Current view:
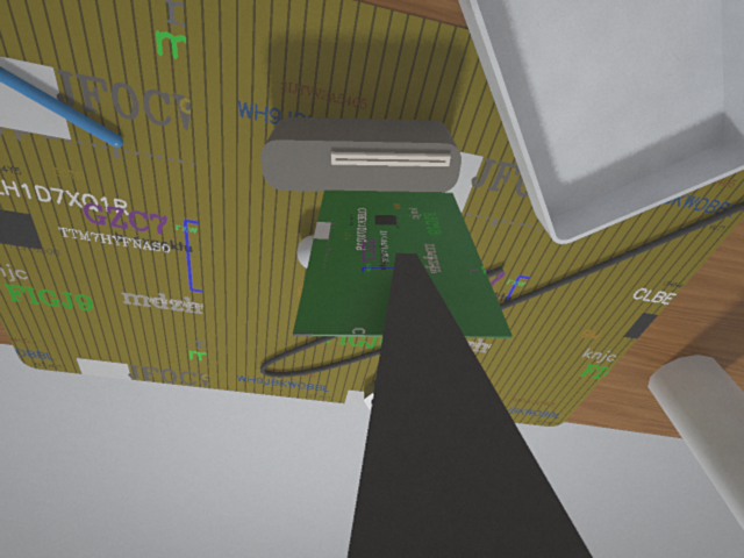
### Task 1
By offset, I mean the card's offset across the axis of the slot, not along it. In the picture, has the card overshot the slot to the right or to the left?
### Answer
It has overshot to the left.
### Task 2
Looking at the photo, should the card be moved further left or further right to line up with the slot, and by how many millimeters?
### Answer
Further right, 2.7 mm
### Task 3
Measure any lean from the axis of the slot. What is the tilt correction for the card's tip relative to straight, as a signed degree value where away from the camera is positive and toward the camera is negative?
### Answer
-2°
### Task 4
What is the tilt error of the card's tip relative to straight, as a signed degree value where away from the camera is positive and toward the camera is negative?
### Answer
+2°
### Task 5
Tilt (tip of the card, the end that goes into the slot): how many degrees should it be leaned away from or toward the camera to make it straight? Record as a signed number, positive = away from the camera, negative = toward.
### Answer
-2°
